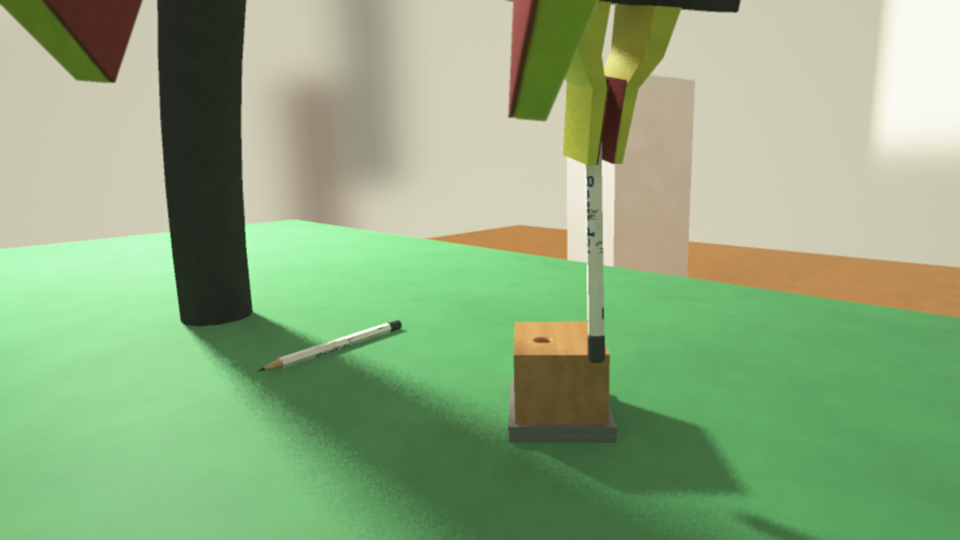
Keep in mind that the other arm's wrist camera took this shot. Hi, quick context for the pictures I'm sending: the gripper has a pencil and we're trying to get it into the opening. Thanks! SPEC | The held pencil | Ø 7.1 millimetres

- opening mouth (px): (542, 339)
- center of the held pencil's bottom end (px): (596, 361)
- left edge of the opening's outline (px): (534, 339)
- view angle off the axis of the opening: 72°
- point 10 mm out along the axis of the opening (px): (542, 319)
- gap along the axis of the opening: 1.3 mm
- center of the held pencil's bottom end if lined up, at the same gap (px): (542, 337)
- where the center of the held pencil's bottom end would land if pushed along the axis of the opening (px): (596, 364)
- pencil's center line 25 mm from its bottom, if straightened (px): (597, 301)
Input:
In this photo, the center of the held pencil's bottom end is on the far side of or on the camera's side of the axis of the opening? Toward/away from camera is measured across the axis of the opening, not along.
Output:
camera's side
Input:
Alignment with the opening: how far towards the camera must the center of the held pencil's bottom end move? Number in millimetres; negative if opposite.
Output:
-30.0
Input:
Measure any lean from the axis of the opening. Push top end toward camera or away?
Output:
toward
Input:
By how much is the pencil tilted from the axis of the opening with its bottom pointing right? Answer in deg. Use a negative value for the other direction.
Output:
+1
